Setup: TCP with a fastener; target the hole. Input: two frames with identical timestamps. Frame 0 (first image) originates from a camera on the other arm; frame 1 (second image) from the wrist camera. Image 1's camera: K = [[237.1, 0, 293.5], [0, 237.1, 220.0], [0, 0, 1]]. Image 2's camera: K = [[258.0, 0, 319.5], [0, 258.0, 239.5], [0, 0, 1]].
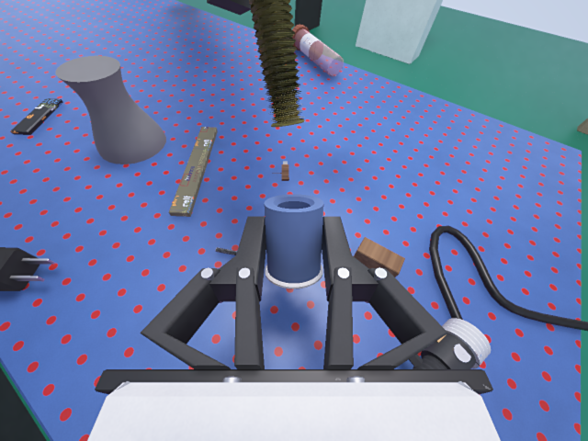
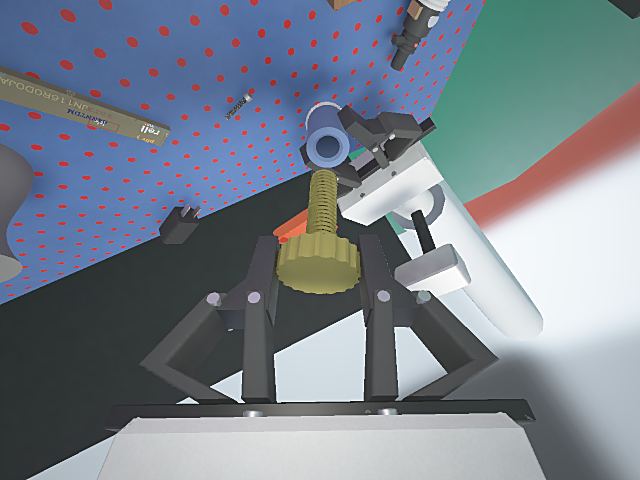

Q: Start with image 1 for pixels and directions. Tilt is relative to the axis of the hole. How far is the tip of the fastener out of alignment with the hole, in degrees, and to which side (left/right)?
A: 8 degrees, right
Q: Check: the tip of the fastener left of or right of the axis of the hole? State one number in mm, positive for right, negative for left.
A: -2.7
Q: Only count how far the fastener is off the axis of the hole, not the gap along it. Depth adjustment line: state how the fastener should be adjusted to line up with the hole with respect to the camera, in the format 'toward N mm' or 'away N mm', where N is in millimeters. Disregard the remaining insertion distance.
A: toward 2.0 mm
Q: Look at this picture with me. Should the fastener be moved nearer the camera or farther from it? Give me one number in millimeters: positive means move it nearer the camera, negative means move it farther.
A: +2.0 mm
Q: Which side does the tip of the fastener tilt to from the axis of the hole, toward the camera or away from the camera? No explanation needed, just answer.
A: Away
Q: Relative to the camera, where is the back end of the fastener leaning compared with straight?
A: Toward the camera
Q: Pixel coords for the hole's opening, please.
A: [293, 202]
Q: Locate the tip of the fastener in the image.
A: [287, 124]
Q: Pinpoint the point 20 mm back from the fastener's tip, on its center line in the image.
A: [280, 73]
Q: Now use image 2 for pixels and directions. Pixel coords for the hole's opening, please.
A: [327, 148]
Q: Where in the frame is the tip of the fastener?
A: [324, 179]
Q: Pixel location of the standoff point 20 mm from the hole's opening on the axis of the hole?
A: [328, 164]
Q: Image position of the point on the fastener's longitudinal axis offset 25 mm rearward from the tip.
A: [322, 211]
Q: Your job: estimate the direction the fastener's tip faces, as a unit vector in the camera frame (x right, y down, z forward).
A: [0.05, -0.82, 0.57]
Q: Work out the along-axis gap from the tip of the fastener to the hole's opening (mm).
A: 36.1
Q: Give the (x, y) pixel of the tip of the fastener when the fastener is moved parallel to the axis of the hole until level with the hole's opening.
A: [323, 149]
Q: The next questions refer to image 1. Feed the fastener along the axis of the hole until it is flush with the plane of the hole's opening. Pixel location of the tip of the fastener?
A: [288, 201]
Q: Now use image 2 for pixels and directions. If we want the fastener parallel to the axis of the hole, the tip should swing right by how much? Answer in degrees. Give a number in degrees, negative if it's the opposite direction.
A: -4
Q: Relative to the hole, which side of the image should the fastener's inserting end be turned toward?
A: Left
